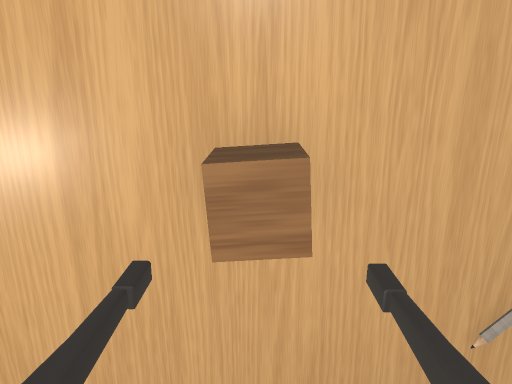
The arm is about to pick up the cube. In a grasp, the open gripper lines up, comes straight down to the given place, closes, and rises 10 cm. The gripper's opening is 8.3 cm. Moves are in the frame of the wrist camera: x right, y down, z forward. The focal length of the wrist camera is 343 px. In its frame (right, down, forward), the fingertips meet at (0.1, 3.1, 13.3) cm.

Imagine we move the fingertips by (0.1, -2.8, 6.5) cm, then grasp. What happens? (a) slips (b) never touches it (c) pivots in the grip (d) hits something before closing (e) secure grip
e

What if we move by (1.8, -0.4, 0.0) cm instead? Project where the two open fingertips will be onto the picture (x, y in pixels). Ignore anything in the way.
(199, 259) and (414, 261)

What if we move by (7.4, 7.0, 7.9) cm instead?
(310, 355) and (446, 357)
